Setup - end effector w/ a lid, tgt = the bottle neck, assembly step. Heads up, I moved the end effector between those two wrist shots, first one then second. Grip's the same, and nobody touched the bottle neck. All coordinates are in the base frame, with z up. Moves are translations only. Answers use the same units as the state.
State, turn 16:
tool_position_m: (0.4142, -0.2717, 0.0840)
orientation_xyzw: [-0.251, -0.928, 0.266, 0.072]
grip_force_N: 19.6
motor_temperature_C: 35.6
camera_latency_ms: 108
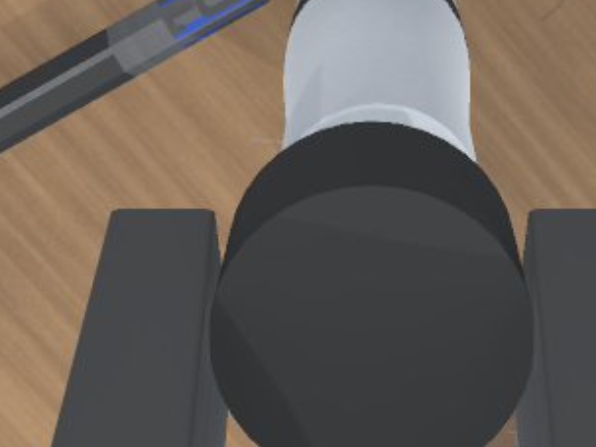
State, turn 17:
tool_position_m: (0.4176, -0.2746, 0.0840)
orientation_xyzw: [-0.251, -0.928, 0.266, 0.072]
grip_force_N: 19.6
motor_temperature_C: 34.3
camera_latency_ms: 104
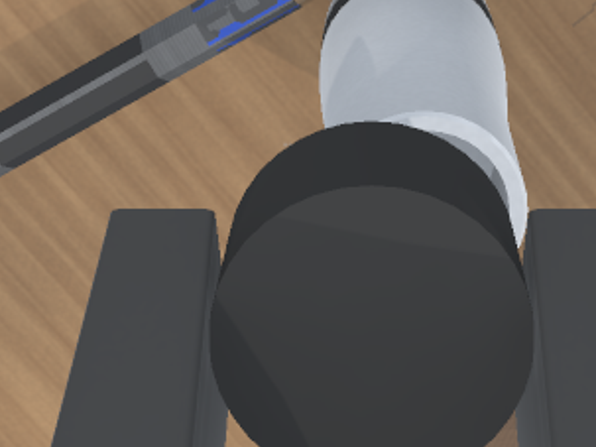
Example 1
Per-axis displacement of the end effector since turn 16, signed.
(0.0034, -0.0029, 0.0000)
